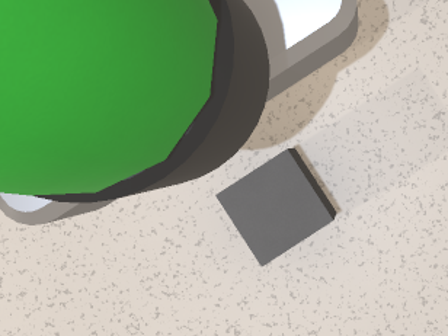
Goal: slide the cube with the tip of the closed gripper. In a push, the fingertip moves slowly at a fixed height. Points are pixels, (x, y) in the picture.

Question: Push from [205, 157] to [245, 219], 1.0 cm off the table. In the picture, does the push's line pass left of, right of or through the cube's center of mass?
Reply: Left of it

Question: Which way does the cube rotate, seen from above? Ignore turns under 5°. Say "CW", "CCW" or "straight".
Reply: CCW
